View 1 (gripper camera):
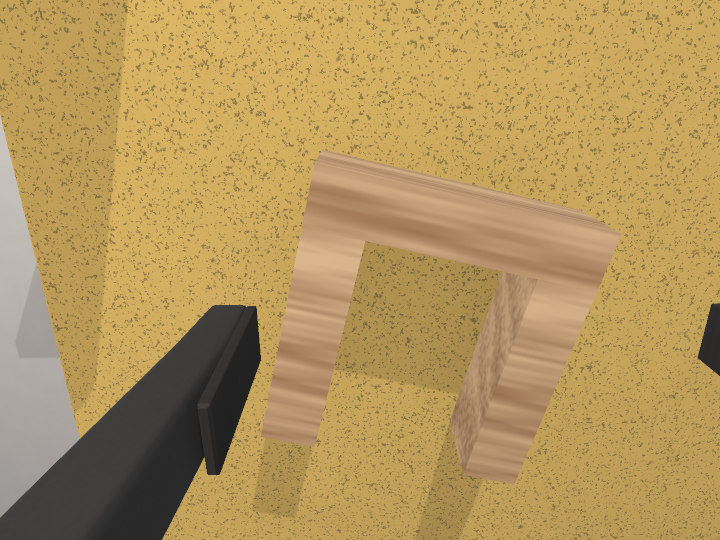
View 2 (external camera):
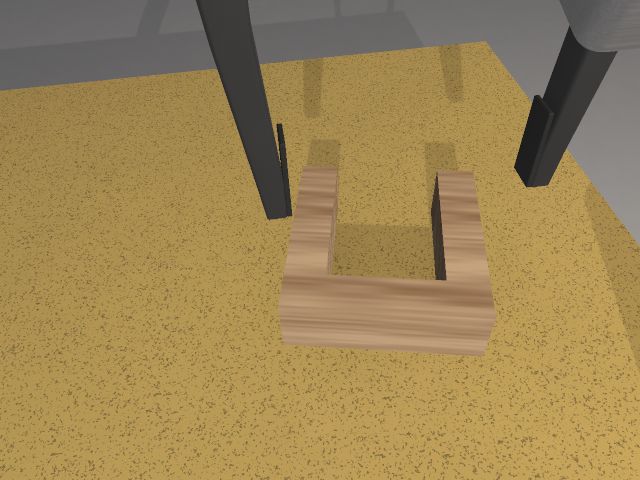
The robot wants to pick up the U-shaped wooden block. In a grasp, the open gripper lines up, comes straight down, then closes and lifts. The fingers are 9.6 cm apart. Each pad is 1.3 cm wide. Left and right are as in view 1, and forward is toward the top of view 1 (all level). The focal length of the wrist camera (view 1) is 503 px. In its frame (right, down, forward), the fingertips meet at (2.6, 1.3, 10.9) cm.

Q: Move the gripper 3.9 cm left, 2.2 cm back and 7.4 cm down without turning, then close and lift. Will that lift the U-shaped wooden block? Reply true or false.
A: true
